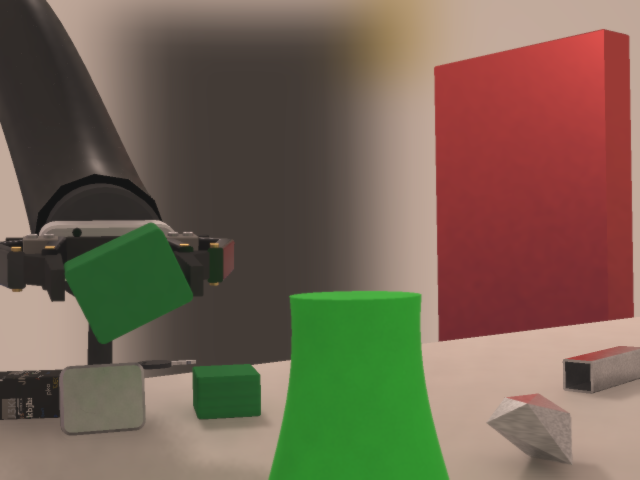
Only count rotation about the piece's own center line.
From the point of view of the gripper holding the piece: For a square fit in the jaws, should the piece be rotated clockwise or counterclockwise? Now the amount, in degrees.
counterclockwise, 25°
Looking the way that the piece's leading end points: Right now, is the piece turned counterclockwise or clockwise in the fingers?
clockwise
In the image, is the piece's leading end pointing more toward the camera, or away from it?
toward
